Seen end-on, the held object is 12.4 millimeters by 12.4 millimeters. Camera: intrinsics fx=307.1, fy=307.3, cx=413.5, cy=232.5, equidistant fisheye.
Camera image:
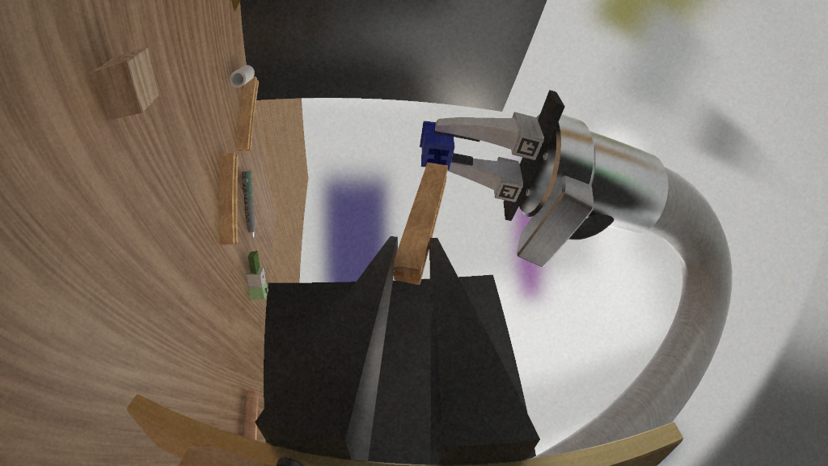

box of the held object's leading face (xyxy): [427, 162, 446, 180]
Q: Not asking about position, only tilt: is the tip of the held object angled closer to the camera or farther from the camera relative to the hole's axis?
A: farther
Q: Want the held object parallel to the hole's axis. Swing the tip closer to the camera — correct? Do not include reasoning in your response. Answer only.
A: yes
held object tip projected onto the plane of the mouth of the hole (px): [436, 154]
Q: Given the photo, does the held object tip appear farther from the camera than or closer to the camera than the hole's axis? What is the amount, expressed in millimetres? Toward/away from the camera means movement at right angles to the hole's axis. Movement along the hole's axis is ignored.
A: 2.7 mm closer
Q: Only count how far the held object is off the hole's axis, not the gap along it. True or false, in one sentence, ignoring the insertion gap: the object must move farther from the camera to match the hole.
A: True, it must move farther from the camera.
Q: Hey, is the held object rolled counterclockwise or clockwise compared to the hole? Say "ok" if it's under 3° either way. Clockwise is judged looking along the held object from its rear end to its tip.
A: counterclockwise
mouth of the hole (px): [437, 157]
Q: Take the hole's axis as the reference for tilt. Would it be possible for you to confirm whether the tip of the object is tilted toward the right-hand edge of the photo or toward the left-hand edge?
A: It is tilted toward the right-hand edge.
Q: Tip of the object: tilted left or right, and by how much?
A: Right by 11°
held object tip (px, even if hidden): [437, 171]
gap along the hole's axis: 17.7 mm
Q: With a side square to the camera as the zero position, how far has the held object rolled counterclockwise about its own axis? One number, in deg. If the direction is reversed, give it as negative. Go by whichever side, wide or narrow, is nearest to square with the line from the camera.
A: +9
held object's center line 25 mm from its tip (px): [429, 199]
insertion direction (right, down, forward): [0.04, -0.78, 0.63]
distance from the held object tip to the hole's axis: 2.7 mm
